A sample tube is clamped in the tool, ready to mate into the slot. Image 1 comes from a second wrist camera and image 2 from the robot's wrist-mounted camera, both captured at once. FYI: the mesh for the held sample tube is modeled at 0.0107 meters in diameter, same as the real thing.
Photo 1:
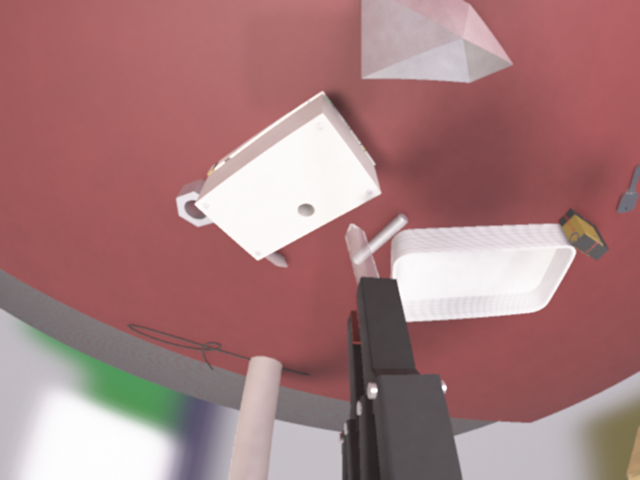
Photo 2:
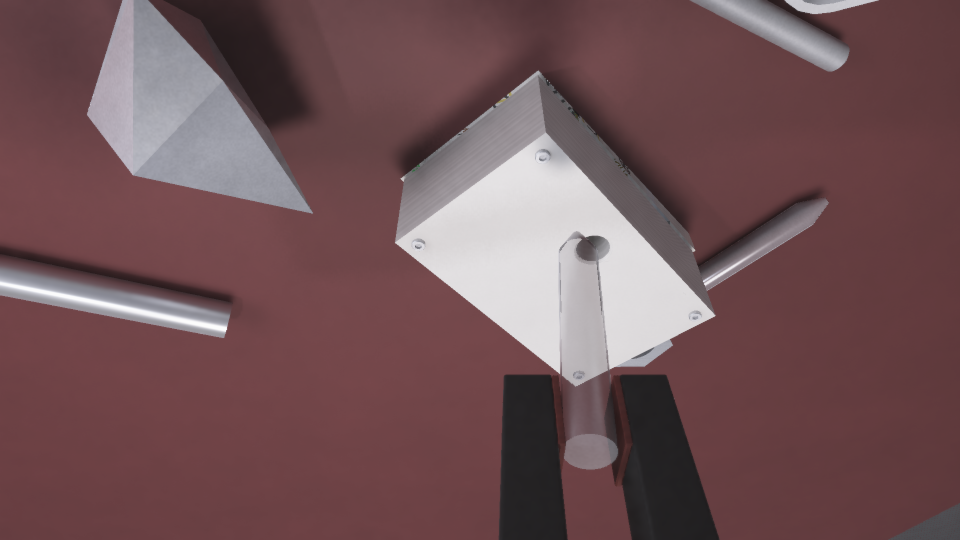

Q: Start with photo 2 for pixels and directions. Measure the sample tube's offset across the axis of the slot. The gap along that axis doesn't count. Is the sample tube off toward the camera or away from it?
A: toward
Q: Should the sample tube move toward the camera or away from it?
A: away
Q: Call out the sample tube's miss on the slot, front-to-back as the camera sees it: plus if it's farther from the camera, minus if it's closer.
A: -27.6 mm
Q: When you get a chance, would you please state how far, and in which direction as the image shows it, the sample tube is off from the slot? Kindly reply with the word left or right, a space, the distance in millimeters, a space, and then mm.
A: left 4.1 mm
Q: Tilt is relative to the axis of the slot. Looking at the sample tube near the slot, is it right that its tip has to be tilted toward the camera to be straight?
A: Yes
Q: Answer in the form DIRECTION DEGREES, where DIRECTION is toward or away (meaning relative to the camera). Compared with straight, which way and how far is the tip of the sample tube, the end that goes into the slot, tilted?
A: away 6
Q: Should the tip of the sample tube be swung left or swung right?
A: It should be swung left.
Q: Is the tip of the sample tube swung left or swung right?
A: It's swung right.
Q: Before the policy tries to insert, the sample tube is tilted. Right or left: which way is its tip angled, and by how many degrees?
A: Right, 3 degrees
